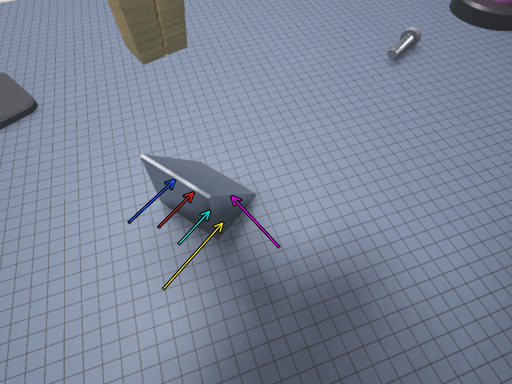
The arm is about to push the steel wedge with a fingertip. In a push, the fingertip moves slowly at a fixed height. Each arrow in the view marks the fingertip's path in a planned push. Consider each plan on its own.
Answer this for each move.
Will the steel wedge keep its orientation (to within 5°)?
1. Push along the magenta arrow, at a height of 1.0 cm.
No
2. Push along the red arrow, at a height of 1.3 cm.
No
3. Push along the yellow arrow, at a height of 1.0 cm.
No
